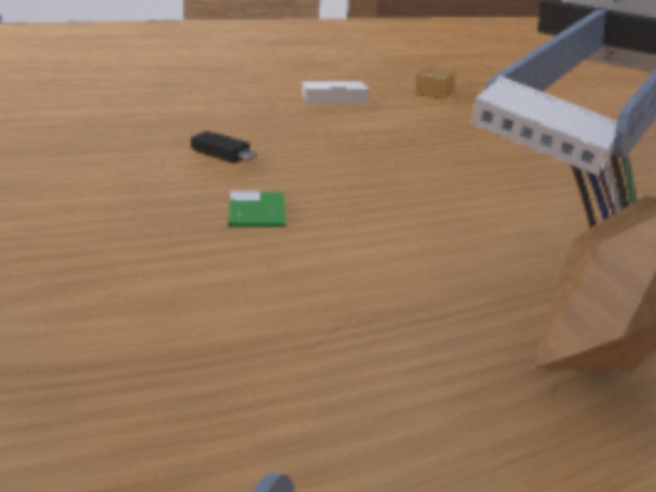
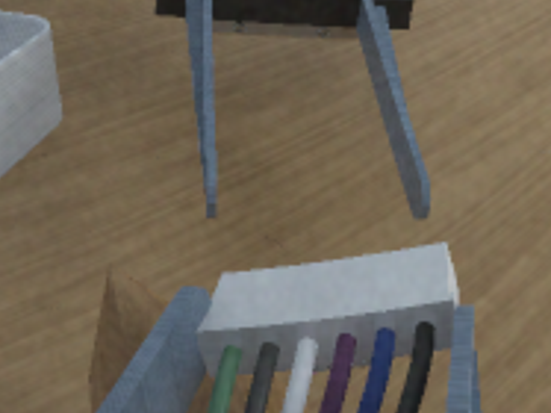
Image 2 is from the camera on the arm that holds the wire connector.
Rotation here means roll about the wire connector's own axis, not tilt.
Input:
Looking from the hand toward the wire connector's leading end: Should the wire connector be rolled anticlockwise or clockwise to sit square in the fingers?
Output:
clockwise

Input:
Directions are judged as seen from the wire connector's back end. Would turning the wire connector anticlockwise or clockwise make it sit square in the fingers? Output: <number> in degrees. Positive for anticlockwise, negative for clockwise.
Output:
-11

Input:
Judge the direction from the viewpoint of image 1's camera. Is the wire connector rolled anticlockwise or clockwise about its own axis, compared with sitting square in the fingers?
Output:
clockwise

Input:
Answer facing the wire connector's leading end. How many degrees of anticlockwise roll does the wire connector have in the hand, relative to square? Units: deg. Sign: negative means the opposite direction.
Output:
-11
